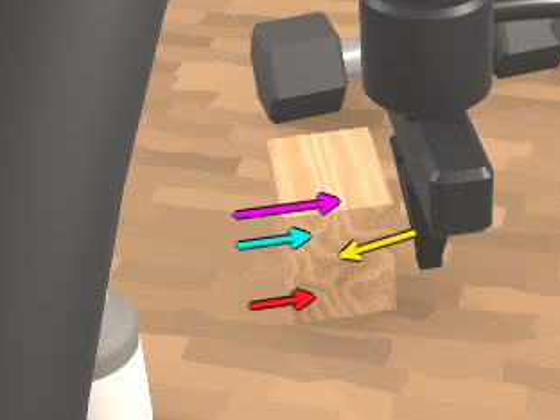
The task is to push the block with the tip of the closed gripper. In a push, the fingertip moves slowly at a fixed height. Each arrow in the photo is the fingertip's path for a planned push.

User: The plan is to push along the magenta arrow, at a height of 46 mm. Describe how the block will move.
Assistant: It slides along with almost no turn.
